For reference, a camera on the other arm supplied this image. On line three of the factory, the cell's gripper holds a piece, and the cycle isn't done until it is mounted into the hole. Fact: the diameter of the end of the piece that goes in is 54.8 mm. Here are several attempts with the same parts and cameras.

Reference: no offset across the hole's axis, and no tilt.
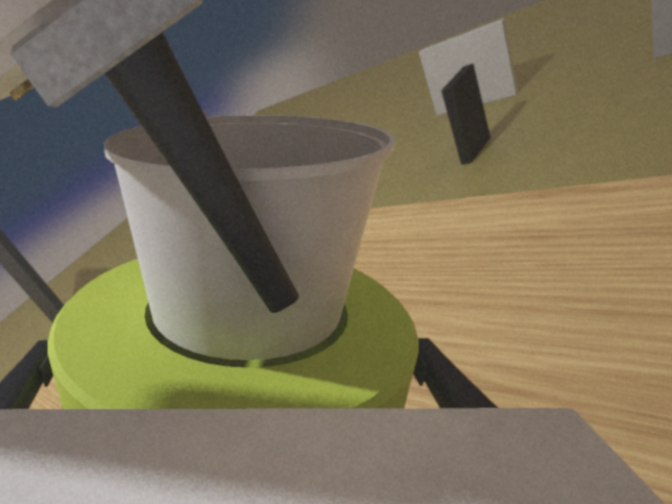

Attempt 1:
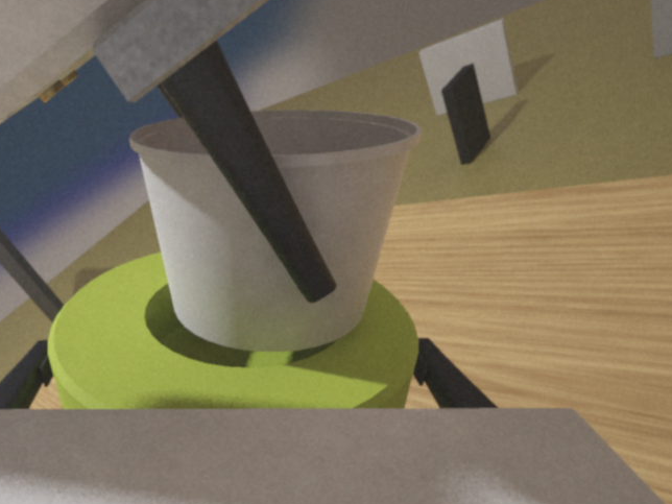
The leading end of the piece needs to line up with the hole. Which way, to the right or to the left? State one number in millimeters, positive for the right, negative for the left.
-7

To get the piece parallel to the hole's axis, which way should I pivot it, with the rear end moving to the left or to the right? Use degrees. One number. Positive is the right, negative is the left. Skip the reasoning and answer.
1

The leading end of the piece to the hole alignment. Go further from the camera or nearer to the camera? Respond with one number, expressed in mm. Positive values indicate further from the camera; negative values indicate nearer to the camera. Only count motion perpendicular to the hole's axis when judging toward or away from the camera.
-1

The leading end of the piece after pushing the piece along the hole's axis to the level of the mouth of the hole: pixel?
x=267, y=305

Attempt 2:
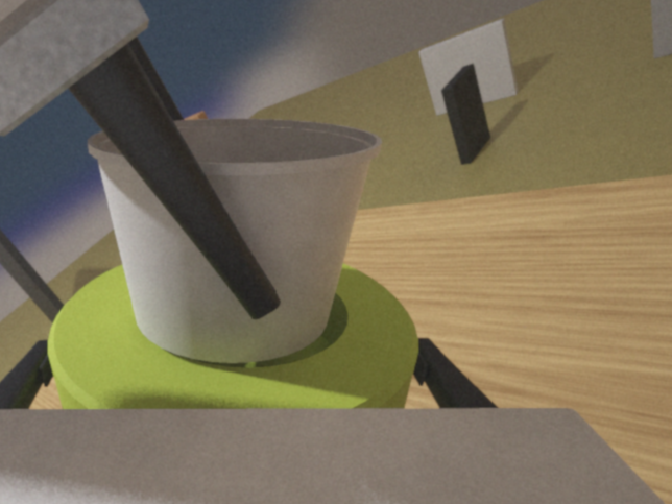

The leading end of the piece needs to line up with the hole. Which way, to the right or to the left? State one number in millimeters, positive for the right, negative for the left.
4

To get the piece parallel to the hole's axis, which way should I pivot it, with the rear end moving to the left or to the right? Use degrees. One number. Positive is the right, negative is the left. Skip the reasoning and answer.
-1

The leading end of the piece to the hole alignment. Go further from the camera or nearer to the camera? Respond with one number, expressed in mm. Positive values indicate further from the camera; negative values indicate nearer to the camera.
3

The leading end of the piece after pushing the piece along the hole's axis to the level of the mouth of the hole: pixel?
x=231, y=312

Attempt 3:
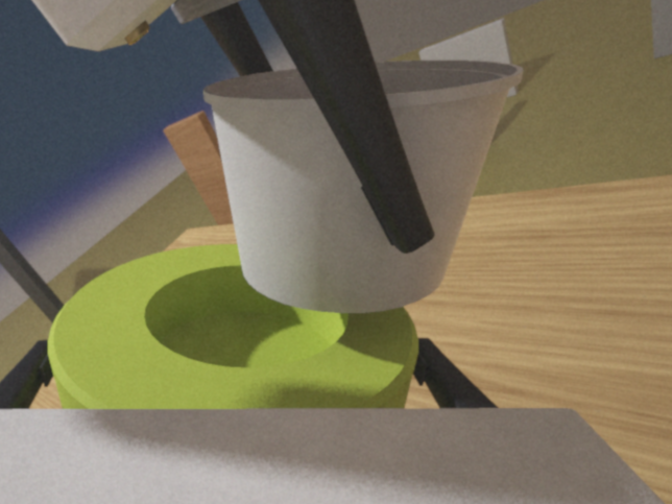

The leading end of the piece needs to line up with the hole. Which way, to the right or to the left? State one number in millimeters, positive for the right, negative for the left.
-26

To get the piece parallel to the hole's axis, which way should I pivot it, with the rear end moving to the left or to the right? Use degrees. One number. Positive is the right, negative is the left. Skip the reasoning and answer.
3

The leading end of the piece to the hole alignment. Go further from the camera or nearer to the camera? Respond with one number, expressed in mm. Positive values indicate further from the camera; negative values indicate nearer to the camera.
-6

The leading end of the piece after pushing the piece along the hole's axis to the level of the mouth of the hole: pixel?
x=333, y=302

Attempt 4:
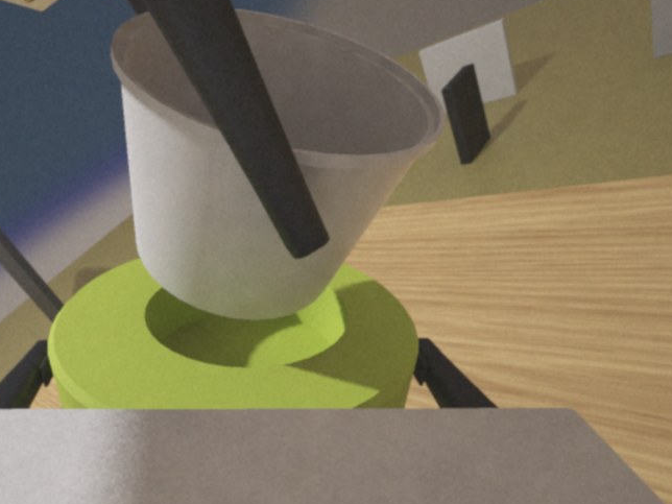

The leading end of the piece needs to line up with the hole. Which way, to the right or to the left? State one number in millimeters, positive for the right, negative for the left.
3

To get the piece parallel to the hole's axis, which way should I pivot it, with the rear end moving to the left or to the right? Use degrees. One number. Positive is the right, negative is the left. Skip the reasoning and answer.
-12

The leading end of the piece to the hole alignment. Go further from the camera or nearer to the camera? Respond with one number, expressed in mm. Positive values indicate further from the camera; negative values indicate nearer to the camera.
-2

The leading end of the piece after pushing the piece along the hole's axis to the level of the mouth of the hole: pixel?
x=235, y=303

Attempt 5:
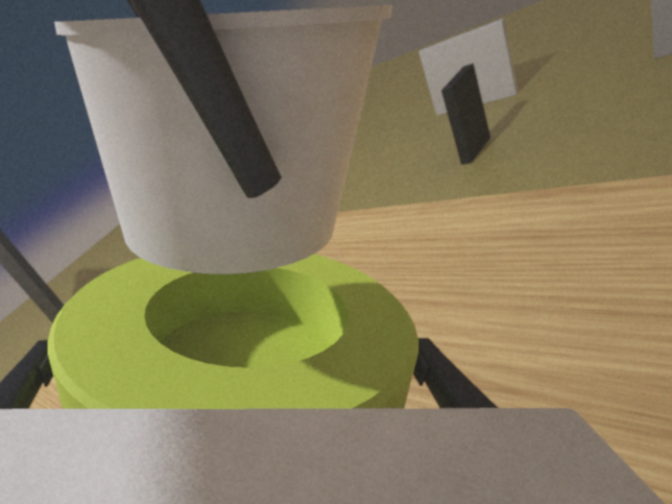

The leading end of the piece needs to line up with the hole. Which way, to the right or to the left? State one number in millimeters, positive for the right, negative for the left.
5

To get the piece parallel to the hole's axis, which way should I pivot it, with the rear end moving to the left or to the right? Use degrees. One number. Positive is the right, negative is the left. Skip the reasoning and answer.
1

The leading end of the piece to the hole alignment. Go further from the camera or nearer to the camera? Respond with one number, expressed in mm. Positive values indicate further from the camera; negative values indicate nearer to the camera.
1

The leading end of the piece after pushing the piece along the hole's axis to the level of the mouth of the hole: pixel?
x=229, y=308

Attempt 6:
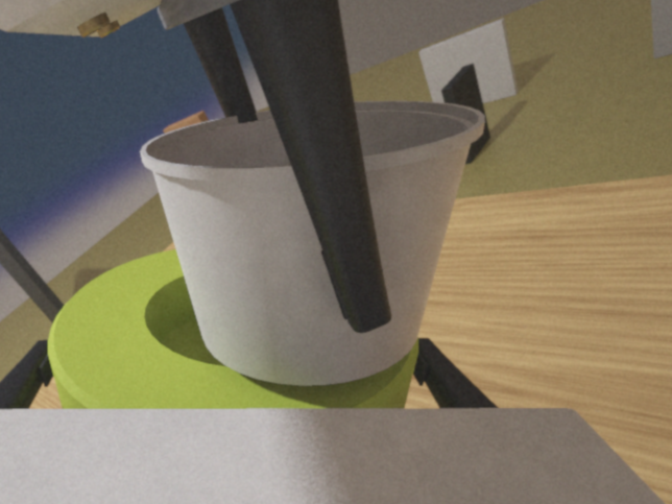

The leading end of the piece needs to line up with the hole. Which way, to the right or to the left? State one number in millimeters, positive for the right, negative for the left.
-17

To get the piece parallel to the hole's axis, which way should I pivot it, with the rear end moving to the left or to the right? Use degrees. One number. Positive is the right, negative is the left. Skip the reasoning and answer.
5

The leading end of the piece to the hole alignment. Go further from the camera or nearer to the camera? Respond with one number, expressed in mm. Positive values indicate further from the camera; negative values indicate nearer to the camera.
13

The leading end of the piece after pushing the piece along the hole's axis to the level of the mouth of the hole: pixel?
x=304, y=334

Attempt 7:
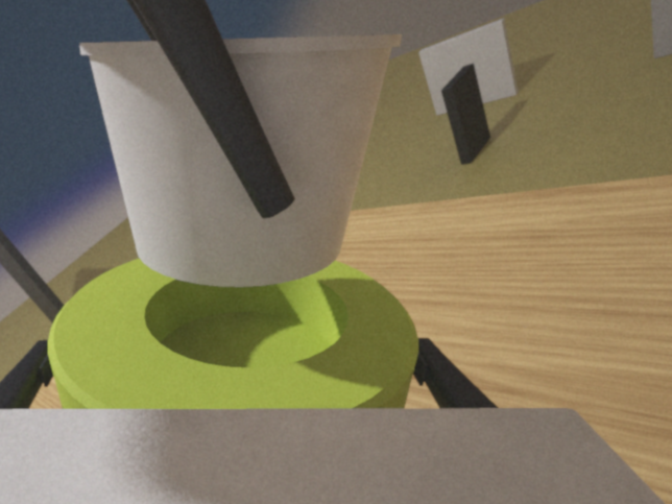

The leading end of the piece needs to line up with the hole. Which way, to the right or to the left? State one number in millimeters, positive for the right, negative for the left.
2

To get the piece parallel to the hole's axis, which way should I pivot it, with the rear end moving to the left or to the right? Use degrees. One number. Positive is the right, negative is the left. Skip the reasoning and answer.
0

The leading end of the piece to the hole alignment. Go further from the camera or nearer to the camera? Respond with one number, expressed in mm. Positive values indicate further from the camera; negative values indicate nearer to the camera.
0

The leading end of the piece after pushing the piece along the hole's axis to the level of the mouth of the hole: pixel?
x=237, y=307
